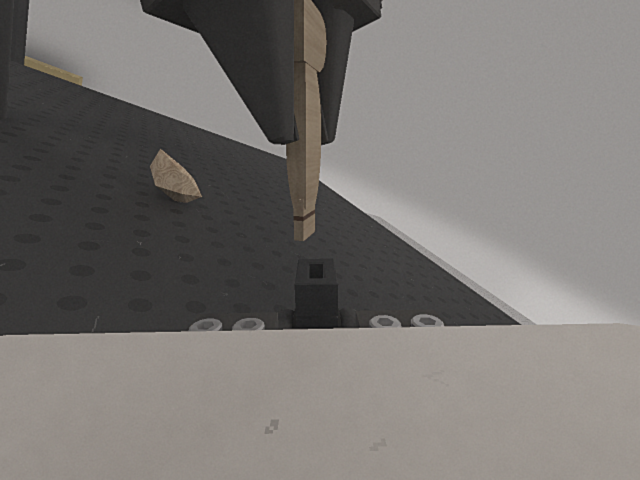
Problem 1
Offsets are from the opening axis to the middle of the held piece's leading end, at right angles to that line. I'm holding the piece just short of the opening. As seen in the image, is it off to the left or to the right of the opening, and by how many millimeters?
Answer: To the left, 3.3 mm

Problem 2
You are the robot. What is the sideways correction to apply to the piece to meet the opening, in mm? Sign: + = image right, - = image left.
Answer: +3.3 mm

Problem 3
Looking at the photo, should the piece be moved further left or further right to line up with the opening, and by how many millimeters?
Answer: Further right, 3.3 mm

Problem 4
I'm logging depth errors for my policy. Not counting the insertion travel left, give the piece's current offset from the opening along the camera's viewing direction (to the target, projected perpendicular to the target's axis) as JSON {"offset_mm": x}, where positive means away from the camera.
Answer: {"offset_mm": 2.9}
